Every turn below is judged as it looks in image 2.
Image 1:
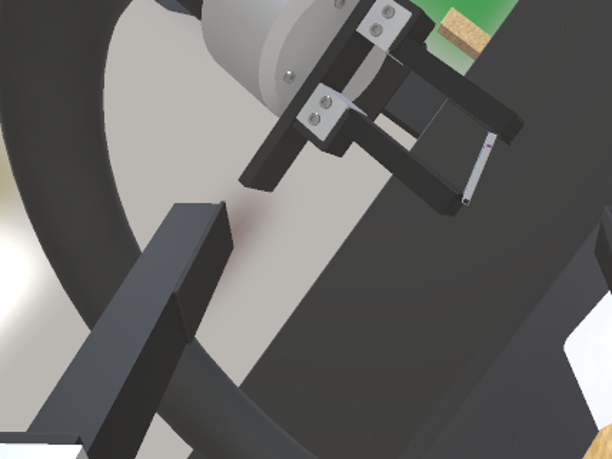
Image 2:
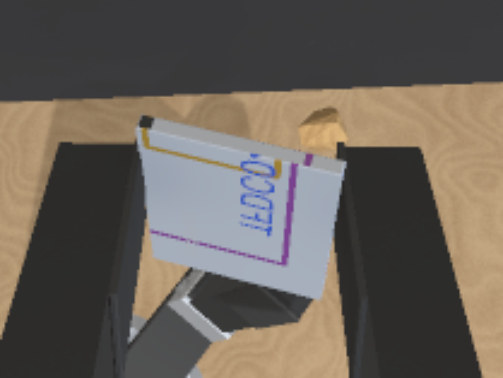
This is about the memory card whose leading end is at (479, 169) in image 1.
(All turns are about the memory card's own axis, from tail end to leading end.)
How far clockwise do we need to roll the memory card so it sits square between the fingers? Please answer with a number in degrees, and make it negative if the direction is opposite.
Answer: -14.7
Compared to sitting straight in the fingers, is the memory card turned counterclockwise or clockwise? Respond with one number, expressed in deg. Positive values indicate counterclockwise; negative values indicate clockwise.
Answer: -14.7
